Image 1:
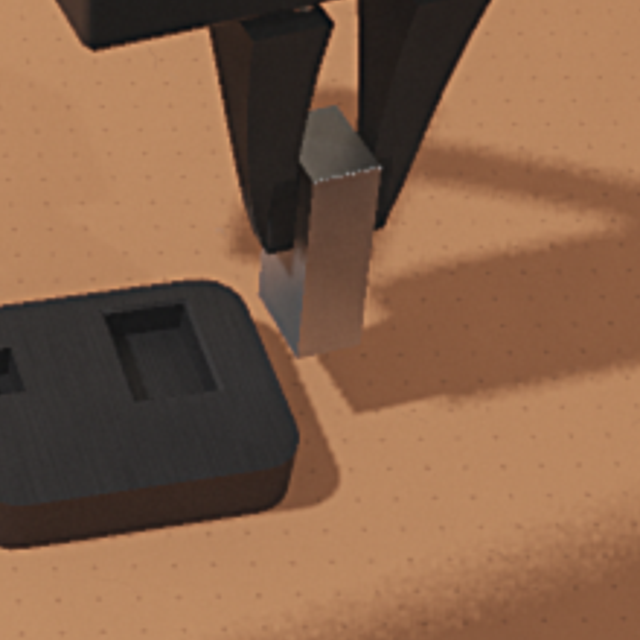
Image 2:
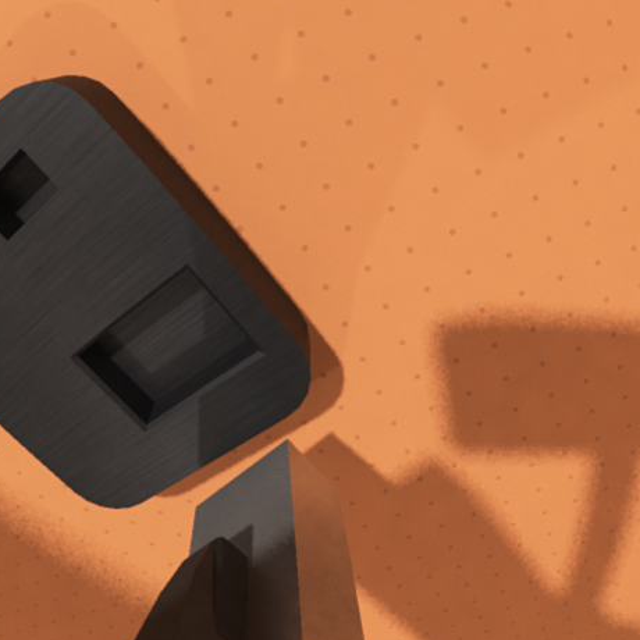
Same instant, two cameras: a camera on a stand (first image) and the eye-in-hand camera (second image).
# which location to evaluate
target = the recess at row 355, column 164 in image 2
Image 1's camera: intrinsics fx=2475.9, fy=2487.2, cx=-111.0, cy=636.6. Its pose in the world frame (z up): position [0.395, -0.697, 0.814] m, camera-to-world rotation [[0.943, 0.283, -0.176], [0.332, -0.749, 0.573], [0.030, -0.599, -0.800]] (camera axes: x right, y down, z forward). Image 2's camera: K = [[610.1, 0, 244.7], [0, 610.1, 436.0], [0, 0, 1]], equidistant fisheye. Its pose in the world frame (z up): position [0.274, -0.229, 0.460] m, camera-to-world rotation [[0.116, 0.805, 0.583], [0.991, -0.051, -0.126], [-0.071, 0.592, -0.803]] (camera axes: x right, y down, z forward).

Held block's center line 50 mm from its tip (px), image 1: (323, 158)
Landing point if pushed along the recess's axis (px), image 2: (267, 480)
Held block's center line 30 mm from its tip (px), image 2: (267, 595)
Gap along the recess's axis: 6 mm
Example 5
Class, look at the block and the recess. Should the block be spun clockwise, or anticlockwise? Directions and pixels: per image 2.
clockwise
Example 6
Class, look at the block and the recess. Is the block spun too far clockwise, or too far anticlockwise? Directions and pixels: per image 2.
anticlockwise
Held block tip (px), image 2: (266, 498)
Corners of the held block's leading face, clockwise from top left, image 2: (195, 506), (287, 438), (337, 489), (247, 550)
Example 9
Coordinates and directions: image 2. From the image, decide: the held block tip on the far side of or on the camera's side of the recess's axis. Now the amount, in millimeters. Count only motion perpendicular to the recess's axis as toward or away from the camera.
Far side, 27 mm
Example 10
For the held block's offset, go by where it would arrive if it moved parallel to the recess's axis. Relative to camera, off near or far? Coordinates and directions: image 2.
Far
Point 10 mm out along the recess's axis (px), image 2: (154, 381)
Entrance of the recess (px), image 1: (161, 348)
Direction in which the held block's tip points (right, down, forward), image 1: [0.05, 0.67, 0.74]
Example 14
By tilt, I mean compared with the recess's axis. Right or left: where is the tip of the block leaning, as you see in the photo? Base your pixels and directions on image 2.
left
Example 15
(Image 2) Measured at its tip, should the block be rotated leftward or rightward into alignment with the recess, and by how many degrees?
Rightward, 2°
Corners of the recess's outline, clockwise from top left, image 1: (104, 311), (184, 300), (219, 387), (137, 398)
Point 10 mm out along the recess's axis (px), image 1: (166, 321)
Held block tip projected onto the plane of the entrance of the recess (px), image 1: (304, 336)
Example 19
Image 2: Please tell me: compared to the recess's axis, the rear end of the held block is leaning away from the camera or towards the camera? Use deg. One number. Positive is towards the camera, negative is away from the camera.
7
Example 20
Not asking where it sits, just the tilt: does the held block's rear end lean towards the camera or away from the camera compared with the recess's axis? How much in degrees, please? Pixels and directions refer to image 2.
Towards, 7°
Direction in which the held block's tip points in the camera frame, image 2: [0.02, -0.50, 0.87]
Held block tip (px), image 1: (308, 320)
